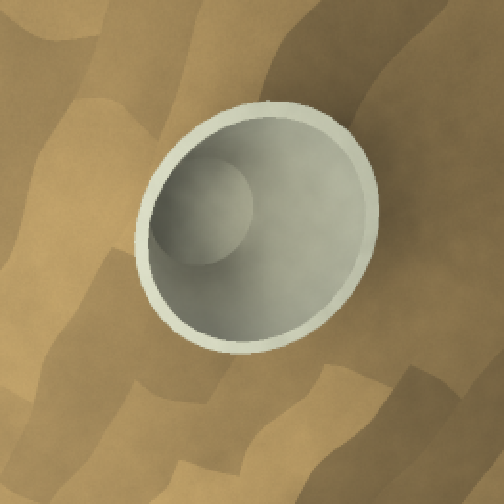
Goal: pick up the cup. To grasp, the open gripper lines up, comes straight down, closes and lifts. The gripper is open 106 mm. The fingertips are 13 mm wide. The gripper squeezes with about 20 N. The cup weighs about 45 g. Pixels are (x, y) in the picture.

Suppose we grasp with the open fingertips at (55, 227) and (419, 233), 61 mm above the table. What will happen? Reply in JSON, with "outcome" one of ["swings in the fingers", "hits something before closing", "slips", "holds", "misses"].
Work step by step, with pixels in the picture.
Way in: clear.
The fingers overlap it by 16 mm from their tips.
Width at the pads: 63 mm
Once gripped, the pads press on it about 5° from head-on.
Weight: about 45 g
Center of mass: (221, 222), 3 mm horizontally from the middle of where it's gripped
The pads can hold that.
Answer: {"outcome": "holds"}
